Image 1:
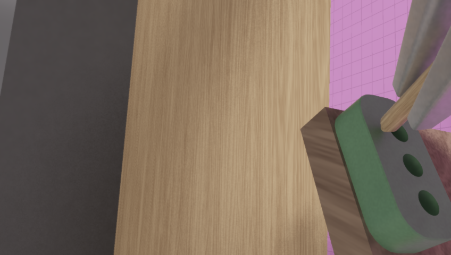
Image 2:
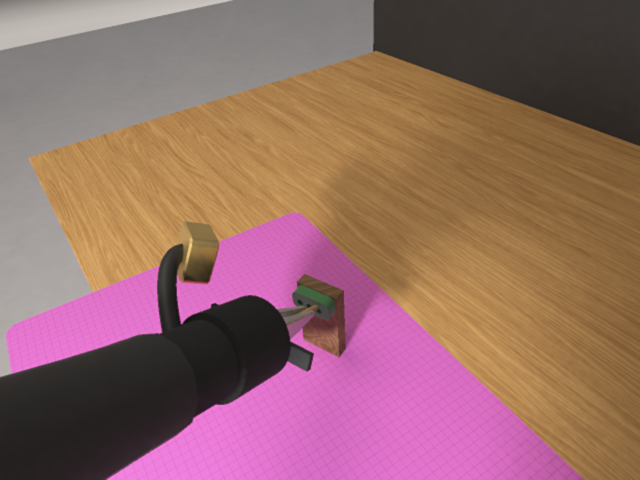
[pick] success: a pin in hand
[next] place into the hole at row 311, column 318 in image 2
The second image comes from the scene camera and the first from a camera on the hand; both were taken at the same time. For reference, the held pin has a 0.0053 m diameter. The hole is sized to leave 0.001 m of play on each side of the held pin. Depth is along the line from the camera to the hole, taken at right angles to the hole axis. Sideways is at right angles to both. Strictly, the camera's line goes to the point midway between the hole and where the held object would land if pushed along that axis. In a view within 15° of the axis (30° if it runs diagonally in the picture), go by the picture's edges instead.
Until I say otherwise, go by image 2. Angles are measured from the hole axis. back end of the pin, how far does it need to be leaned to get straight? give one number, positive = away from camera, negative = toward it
+16°
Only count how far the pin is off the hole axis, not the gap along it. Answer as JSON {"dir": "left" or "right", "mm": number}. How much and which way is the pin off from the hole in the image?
{"dir": "left", "mm": 3.6}
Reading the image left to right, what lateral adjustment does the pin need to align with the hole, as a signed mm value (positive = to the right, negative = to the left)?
+3.6 mm
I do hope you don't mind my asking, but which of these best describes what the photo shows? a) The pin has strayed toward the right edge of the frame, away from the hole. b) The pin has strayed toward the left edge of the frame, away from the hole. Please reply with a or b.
b
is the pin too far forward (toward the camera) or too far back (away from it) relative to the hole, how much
too far forward, 5.4 mm
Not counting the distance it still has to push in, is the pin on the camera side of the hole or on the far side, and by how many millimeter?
On the camera side, 5.4 mm.
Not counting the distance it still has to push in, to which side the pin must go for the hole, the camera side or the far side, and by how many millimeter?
To the far side, 5.4 mm.
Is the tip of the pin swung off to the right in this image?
Yes.
